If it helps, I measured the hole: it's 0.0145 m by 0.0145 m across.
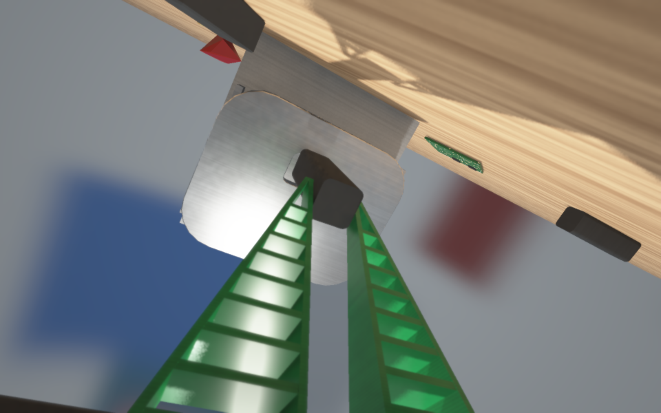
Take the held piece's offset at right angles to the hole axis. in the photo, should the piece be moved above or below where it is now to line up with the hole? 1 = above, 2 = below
2

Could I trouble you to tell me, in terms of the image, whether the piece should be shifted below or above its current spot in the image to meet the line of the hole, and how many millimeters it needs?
Below, 3.6 mm

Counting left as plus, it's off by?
-3.1 mm

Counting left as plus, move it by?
3.1 mm

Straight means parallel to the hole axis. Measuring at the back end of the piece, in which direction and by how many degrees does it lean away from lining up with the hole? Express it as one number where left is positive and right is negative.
-3°

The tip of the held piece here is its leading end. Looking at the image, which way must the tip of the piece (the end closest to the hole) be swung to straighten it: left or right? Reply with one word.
right

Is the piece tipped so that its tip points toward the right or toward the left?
Its tip points toward the left.
